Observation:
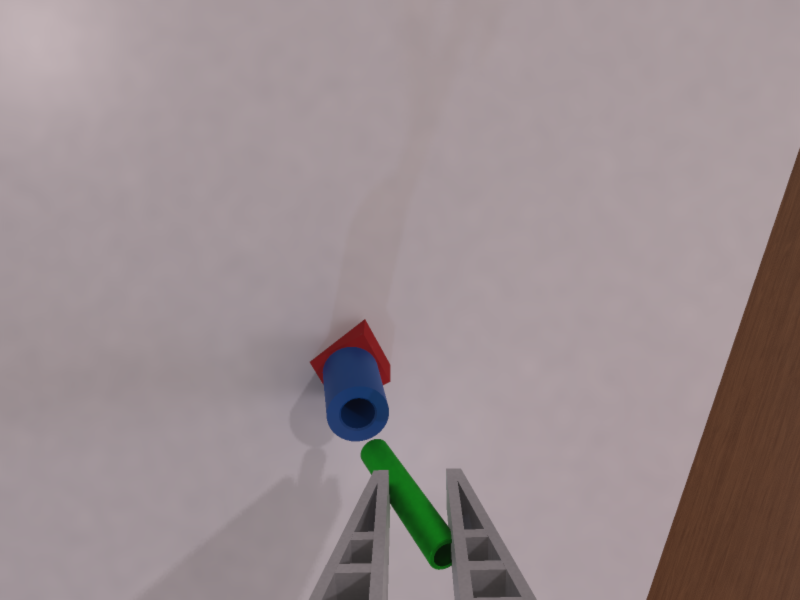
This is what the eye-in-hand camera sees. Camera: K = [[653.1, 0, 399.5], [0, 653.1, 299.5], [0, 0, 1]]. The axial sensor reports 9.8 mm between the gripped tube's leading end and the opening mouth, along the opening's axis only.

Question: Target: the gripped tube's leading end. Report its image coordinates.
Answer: [374, 451]
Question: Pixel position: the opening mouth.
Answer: [358, 414]
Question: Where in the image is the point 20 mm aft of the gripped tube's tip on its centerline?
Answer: [400, 489]
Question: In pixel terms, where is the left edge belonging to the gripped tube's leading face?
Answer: [360, 457]
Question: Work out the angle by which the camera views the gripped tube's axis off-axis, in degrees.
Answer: 39 degrees
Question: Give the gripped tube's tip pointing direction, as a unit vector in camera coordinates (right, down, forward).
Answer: [-0.40, -0.33, 0.86]
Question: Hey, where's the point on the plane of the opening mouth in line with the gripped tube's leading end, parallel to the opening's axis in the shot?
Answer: [370, 434]
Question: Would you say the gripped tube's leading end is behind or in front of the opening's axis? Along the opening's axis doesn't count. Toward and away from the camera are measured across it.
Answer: Behind
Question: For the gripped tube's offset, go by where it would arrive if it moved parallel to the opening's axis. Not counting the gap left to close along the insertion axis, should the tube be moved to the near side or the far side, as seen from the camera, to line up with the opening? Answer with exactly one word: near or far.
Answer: near
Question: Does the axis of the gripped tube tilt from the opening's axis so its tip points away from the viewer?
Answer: No
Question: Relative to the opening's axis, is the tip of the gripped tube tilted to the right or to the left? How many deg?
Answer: Left, 15 degrees
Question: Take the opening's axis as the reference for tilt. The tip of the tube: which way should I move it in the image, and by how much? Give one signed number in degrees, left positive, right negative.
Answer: -15°
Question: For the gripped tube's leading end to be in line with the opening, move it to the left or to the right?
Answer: Left
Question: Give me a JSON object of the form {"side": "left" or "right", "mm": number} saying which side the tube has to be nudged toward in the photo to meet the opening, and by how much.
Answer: {"side": "left", "mm": 3}
